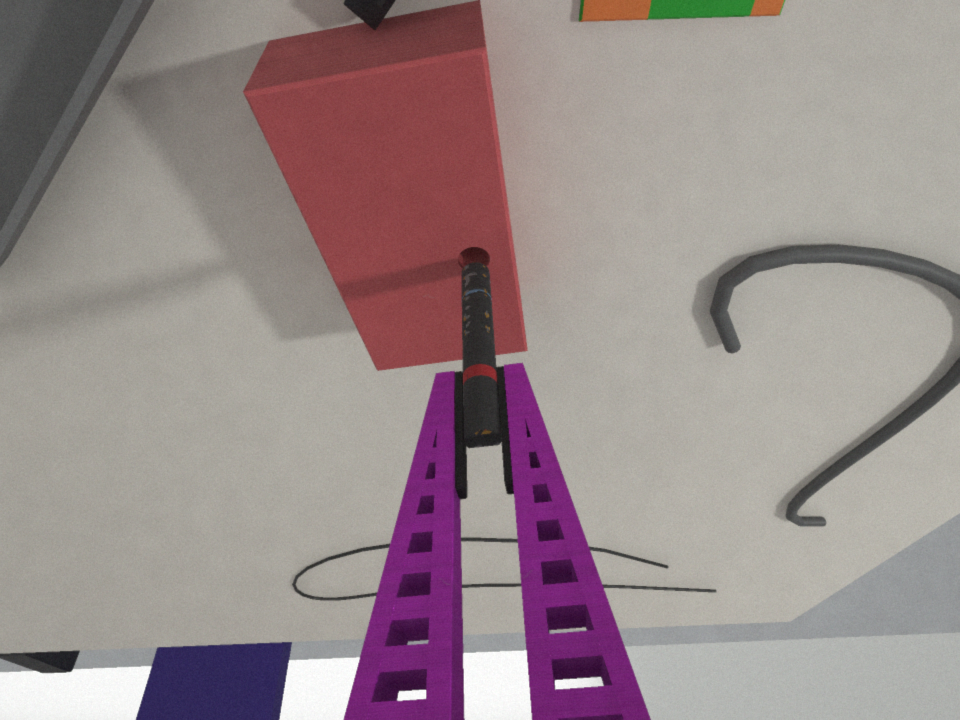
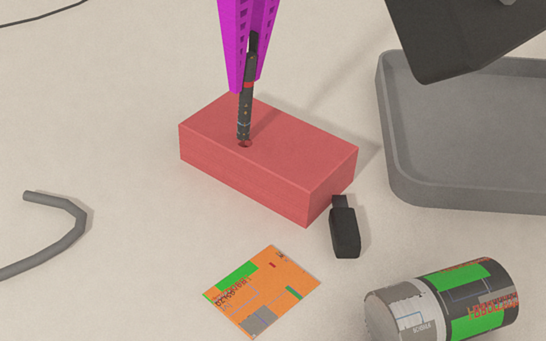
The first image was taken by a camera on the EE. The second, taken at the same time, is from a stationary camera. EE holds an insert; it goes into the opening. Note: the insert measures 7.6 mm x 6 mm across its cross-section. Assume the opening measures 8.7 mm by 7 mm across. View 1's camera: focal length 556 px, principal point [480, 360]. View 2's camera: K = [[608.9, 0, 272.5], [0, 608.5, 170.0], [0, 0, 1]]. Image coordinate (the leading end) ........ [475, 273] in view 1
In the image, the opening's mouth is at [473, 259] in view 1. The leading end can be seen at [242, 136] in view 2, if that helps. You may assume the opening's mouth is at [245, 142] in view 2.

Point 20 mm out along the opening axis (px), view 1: [476, 312]
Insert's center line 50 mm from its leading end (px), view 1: [482, 426]
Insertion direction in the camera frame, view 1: [-0.04, -0.77, 0.64]
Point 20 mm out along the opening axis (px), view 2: [245, 114]
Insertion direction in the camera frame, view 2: [-0.05, 0.75, 0.66]
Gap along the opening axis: 3.7 mm
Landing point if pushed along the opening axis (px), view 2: [242, 141]
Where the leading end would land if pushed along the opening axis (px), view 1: [475, 264]
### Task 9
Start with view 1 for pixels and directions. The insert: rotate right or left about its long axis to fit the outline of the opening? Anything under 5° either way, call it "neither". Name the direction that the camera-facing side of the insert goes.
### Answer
neither
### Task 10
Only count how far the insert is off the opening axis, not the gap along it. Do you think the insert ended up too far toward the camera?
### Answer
No
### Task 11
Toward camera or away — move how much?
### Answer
1.7 mm toward the camera.
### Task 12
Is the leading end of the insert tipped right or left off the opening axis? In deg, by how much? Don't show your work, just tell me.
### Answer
Right, 0.4°
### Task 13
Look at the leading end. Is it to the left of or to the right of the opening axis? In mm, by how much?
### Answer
Right, 0.2 mm
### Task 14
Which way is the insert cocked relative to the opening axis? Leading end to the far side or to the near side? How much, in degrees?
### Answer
Far side, 3.2°
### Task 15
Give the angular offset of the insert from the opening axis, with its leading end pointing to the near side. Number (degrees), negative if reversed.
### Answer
-3.2
